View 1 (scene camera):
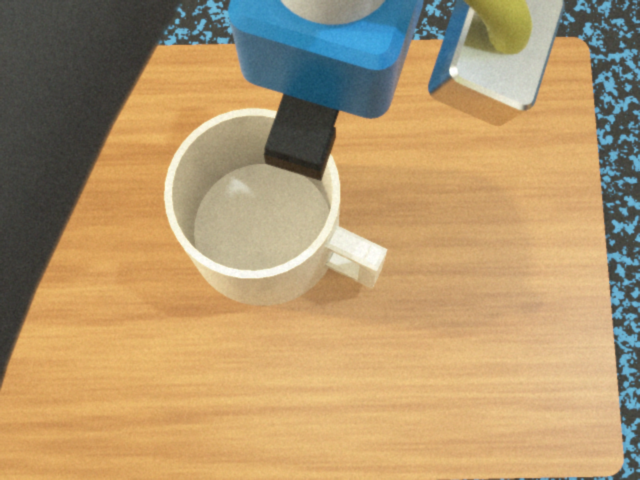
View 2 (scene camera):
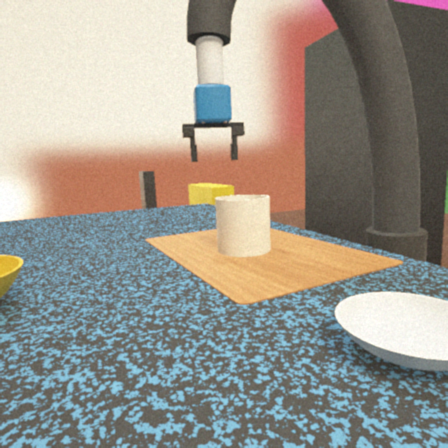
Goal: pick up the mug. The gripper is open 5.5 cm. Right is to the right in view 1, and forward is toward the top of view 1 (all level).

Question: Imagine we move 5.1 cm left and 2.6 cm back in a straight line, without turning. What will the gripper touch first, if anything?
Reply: Nothing
